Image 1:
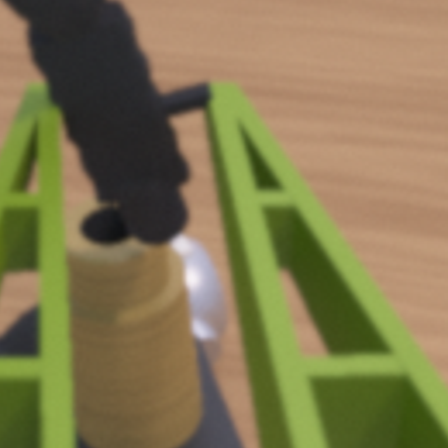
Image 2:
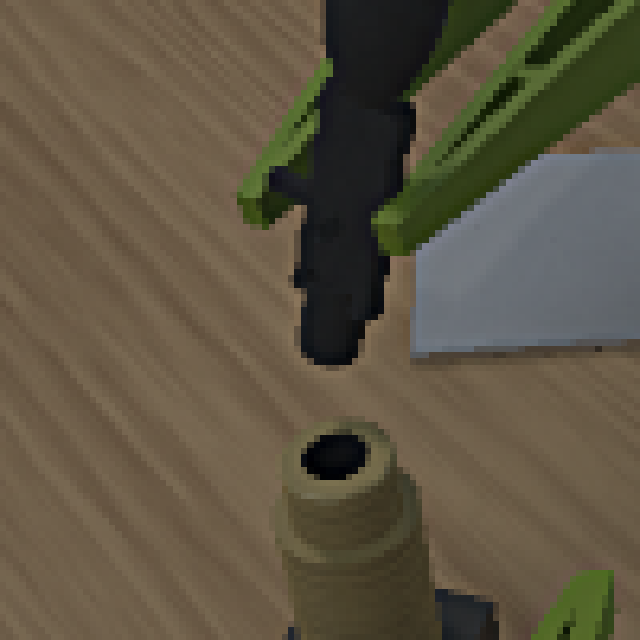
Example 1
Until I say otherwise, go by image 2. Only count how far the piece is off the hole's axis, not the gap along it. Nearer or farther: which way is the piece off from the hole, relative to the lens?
Farther
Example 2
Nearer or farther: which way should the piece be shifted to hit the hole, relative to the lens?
Nearer
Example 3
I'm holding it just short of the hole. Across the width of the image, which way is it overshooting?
To the right.
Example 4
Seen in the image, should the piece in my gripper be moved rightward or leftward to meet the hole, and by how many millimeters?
Leftward, 1.5 mm
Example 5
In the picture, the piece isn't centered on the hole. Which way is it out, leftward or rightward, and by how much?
Rightward, 1.5 mm
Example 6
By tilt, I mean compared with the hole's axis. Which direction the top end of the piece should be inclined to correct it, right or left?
It should be inclined to the left.
